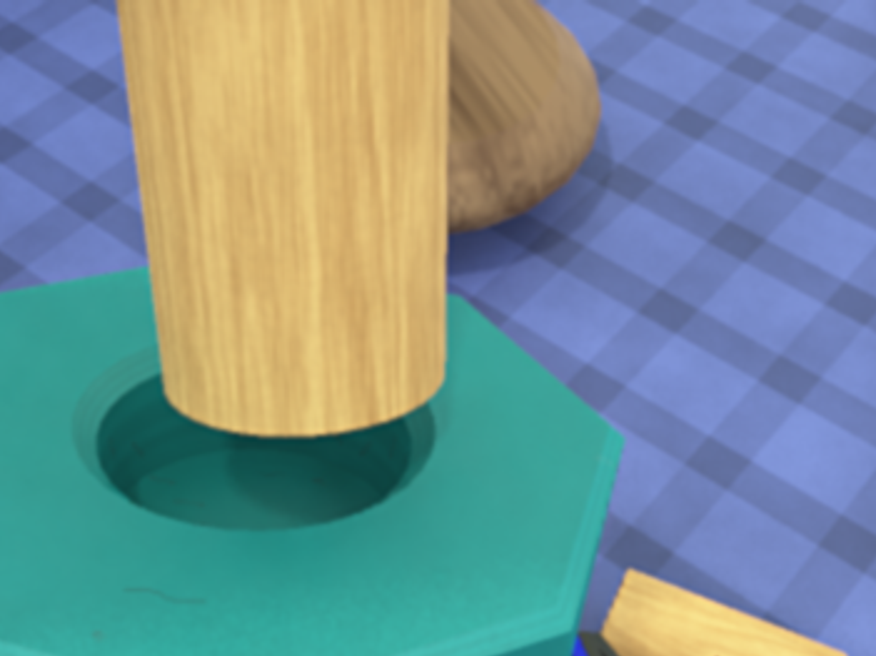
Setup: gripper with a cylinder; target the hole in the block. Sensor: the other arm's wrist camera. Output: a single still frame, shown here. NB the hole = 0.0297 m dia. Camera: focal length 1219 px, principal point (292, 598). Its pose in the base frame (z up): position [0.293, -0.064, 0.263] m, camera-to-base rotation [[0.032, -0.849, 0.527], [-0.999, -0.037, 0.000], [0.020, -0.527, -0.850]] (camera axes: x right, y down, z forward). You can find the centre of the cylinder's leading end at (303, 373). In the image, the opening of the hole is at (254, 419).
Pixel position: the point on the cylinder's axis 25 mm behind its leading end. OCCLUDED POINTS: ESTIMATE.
(286, 59)

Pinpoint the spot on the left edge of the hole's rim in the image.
(95, 415)

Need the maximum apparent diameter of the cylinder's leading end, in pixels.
280 px

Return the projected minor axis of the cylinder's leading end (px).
112 px

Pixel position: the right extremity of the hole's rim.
(413, 423)

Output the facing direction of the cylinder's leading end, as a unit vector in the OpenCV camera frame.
[0.06, 0.83, 0.55]

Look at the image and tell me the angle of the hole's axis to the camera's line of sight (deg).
57°

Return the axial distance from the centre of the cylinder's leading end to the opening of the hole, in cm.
0.8 cm

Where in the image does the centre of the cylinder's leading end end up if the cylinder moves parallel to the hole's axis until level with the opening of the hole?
(300, 452)

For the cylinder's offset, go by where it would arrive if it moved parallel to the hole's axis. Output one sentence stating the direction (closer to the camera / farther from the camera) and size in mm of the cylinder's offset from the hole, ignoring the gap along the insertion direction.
The cylinder is 5 mm closer to the camera.

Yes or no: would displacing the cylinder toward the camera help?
No

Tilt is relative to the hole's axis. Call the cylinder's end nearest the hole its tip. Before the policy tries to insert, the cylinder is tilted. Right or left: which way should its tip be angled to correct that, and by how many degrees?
Left, 5 degrees

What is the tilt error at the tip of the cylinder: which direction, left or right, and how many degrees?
Right, 5°

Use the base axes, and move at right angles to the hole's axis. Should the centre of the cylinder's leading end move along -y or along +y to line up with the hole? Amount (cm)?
+y, 0.4 cm

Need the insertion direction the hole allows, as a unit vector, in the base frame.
[-0.29, 0.00, -0.96]

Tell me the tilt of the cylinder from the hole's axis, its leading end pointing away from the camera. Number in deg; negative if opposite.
-8

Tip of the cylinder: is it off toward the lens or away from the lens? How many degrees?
Toward the lens, 8°

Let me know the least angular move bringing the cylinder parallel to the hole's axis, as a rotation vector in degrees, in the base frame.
[5, -8, -1]

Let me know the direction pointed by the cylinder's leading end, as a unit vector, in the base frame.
[-0.41, -0.09, -0.91]

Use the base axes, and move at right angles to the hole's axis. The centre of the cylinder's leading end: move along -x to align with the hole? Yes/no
No

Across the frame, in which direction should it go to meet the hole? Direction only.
left

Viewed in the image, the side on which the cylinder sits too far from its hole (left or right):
Right

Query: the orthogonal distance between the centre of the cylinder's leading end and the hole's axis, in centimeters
0.7 cm

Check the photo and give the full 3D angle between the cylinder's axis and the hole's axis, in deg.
9°
